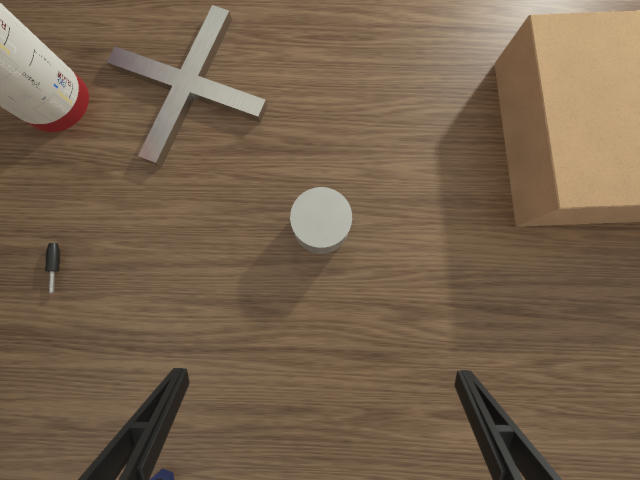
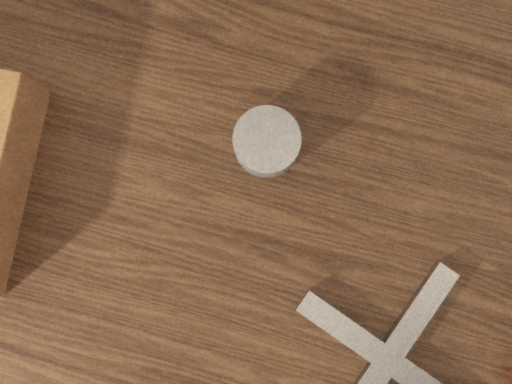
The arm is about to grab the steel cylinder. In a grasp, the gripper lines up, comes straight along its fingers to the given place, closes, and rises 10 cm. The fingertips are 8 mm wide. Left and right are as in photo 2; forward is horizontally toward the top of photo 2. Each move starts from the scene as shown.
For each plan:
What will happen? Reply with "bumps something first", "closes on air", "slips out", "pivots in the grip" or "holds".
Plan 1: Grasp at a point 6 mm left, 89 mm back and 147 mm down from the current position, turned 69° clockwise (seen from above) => slips out
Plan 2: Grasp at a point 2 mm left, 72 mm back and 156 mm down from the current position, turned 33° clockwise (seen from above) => bumps something first
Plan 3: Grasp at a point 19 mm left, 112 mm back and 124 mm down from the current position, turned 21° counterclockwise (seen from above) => slips out
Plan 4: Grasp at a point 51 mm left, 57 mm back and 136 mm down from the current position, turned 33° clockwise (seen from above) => bumps something first
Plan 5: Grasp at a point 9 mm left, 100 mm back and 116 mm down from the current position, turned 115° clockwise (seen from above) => closes on air
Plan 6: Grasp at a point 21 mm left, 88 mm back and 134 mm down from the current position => holds
